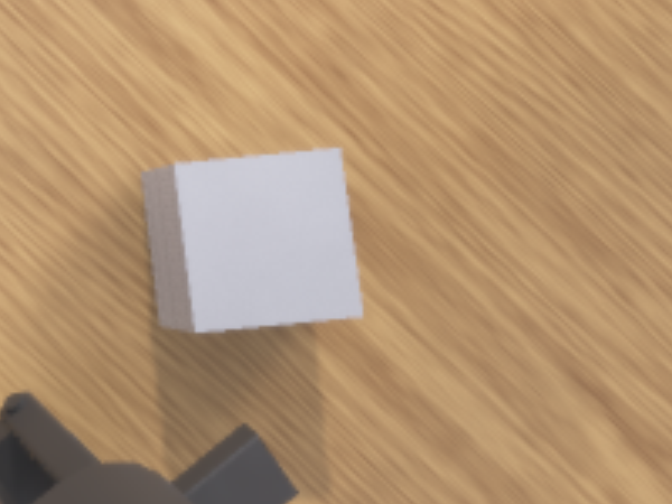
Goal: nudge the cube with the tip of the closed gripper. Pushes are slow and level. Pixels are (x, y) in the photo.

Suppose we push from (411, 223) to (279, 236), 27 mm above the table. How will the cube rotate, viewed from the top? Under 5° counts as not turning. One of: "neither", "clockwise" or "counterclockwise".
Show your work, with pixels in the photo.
In the photo, it goes mostly left.
The center of mass is at (246, 240). Projected to the push's height, it's at (255, 240).
The push's line passes through the center of mass.
Pushing left, through the center of mass, slides it with almost no turn.
Answer: neither
